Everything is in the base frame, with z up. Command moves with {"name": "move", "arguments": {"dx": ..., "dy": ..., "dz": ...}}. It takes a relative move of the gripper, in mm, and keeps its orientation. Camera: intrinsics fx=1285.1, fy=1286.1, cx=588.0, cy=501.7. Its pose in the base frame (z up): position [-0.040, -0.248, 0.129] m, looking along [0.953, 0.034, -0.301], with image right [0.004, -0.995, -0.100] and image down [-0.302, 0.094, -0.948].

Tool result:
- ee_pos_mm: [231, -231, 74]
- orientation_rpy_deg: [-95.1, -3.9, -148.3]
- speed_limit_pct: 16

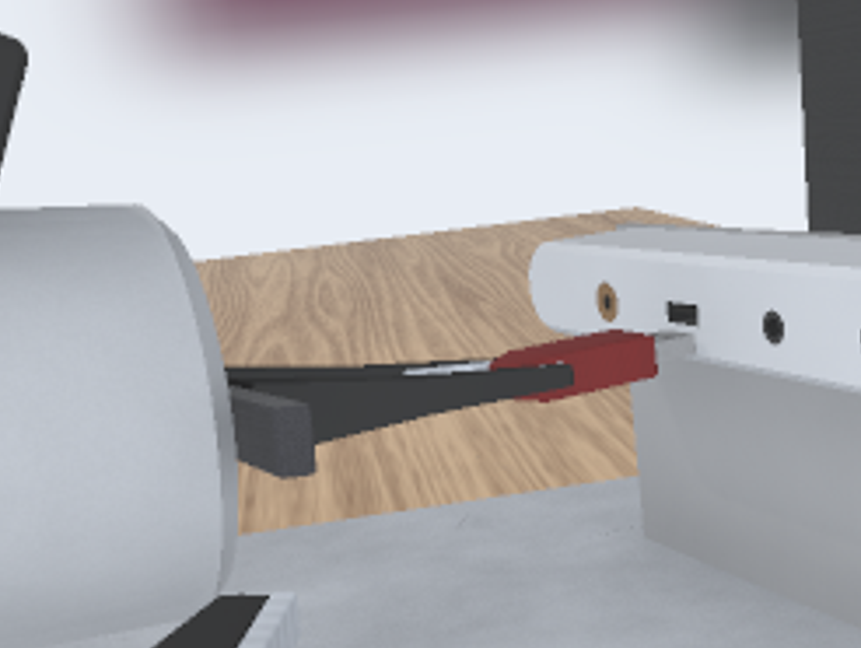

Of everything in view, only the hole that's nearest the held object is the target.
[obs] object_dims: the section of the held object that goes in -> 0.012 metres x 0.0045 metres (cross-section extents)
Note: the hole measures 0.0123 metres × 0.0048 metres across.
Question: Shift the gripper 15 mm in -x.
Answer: {"name": "move", "arguments": {"dx": -15, "dy": 0, "dz": 0}}
